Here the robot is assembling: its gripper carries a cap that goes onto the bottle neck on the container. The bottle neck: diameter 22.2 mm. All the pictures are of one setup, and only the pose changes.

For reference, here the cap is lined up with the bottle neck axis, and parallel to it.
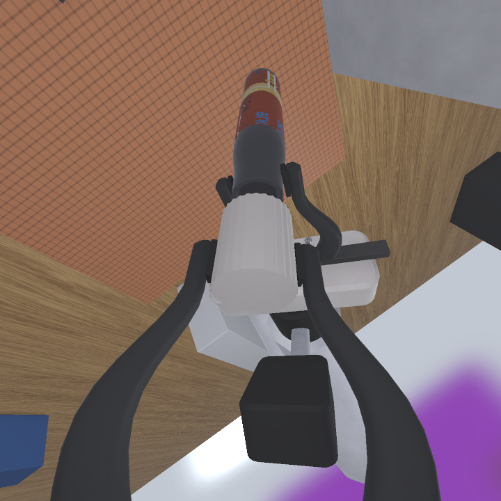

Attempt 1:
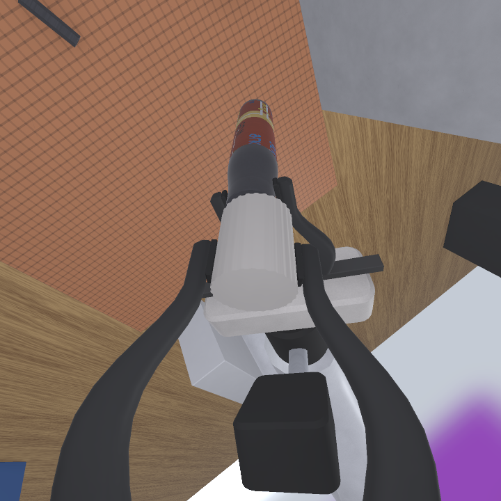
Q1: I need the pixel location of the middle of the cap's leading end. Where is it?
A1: (256, 220)

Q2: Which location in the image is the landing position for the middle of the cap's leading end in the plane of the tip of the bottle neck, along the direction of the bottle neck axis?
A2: (257, 203)

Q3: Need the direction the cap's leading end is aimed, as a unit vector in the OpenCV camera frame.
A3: [0.03, -0.78, 0.63]

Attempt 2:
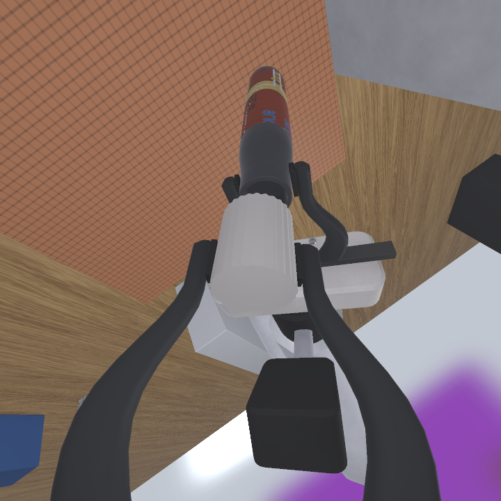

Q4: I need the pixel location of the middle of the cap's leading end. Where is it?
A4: (257, 221)

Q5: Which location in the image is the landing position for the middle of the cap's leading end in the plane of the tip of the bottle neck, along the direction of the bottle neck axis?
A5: (258, 202)

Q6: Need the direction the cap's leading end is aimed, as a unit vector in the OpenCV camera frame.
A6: [0.05, -0.75, 0.65]

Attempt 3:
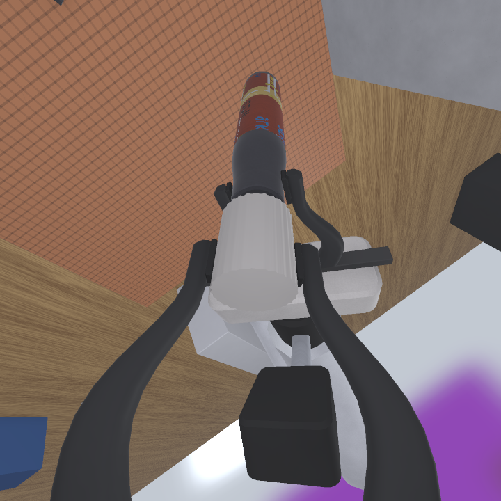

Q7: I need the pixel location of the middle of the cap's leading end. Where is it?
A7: (256, 220)

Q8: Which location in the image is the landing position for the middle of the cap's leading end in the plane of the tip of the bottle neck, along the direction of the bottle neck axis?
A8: (257, 207)

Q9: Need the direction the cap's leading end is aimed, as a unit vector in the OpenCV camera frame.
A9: [0.03, -0.78, 0.63]

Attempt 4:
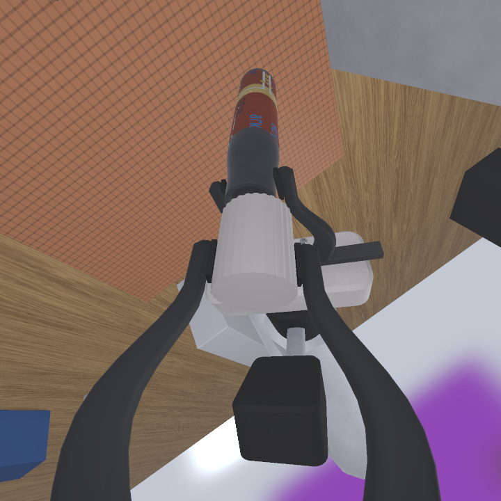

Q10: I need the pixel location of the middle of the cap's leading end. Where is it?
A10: (256, 219)

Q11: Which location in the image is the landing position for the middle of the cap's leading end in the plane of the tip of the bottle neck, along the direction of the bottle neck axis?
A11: (257, 199)

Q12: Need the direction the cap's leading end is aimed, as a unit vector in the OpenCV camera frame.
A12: [0.03, -0.81, 0.59]

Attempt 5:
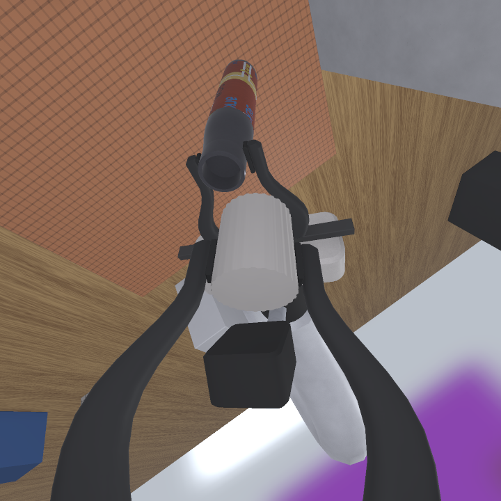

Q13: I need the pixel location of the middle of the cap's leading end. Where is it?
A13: (256, 220)

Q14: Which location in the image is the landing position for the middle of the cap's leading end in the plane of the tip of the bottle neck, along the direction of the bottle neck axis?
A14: (257, 175)

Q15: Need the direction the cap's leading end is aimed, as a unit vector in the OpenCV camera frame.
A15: [0.02, -0.77, 0.63]

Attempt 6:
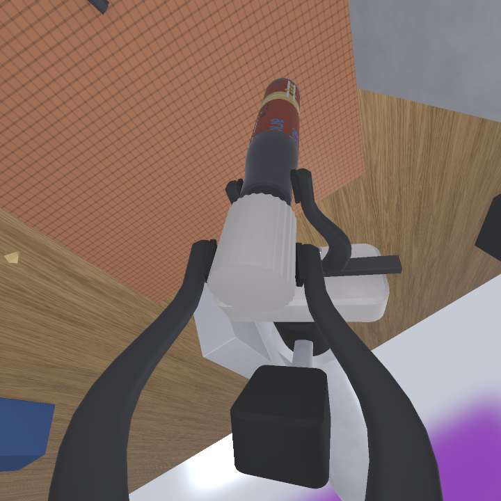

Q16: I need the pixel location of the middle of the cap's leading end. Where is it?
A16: (261, 221)

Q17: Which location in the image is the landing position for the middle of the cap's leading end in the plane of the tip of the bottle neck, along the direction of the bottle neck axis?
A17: (264, 203)

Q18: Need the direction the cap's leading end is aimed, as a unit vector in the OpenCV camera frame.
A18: [0.13, -0.75, 0.65]

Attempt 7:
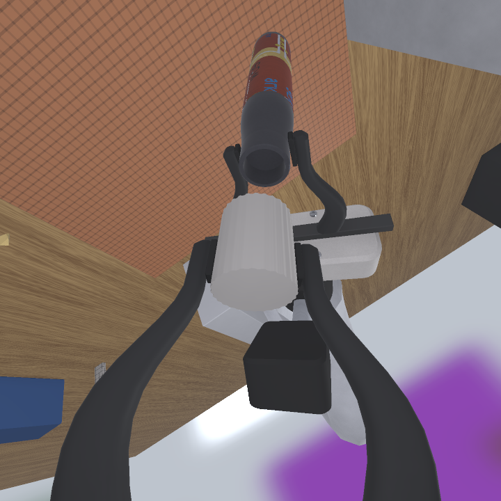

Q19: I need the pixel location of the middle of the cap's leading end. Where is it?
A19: (256, 220)

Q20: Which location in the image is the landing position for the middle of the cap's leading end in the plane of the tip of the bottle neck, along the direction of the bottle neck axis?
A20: (260, 177)

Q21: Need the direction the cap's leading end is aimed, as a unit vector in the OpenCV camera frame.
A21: [0.03, -0.78, 0.63]
